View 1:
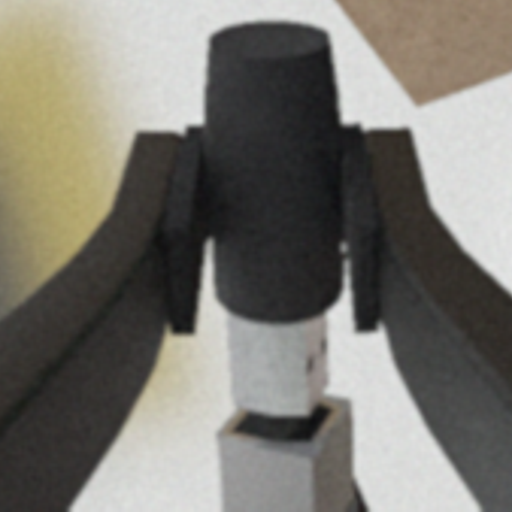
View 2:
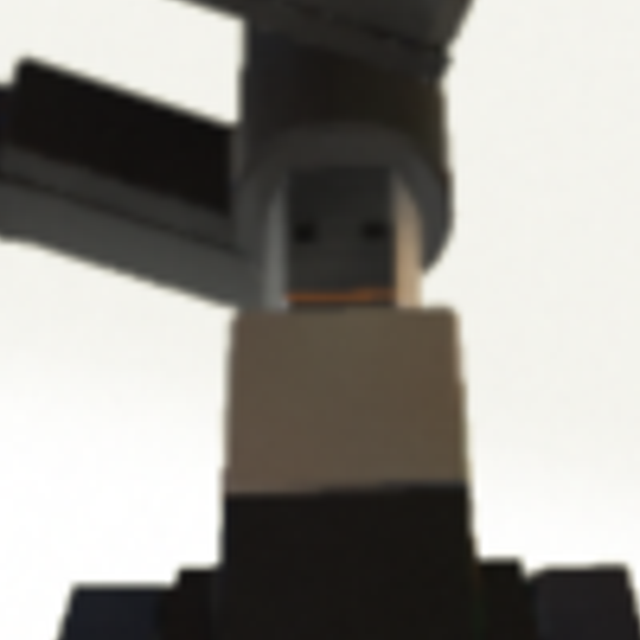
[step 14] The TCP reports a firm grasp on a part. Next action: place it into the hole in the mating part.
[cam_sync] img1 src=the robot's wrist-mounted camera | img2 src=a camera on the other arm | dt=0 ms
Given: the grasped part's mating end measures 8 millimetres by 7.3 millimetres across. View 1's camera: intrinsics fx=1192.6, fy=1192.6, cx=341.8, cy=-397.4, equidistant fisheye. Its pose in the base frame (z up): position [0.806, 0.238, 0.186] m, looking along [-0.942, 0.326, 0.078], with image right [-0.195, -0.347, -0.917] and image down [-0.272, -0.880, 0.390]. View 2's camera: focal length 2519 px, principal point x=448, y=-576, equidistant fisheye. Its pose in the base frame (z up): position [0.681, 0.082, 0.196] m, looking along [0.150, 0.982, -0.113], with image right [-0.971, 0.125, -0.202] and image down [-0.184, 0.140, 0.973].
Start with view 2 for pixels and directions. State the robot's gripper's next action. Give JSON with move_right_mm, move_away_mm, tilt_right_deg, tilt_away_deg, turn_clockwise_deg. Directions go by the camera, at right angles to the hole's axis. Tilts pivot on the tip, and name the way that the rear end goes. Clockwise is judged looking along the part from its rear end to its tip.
{"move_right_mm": 0.1, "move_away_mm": 0.0, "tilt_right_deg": 0, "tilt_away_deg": 0, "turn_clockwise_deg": 0}
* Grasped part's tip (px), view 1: x=283, y=394
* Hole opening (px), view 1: x=285, y=418
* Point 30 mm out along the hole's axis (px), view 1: x=274, y=156
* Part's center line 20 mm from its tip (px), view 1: x=276, y=222
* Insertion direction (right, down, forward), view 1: [0.02, 1.00, -0.04]
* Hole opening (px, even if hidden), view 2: x=347, y=393
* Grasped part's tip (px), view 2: x=344, y=354
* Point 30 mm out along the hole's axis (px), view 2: x=343, y=80
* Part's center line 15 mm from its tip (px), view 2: x=342, y=190
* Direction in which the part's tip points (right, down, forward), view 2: [0.04, 0.28, -0.96]
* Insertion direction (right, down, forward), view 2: [0.04, 0.28, -0.96]
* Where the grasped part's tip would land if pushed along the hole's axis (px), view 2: x=345, y=393
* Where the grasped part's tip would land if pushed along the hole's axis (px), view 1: x=285, y=418
